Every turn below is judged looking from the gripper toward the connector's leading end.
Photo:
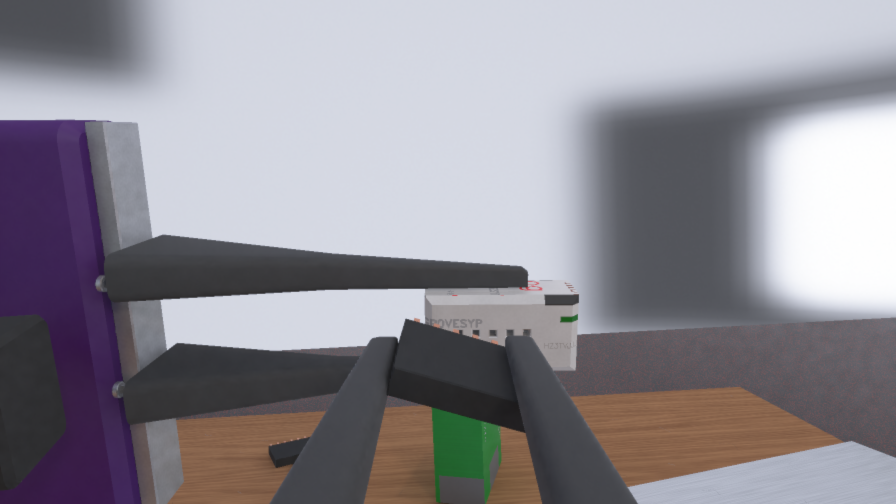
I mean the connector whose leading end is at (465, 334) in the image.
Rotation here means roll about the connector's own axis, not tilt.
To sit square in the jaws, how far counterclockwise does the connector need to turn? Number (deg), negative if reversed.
17

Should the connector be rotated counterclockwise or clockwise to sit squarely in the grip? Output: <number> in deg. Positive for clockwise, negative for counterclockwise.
-17
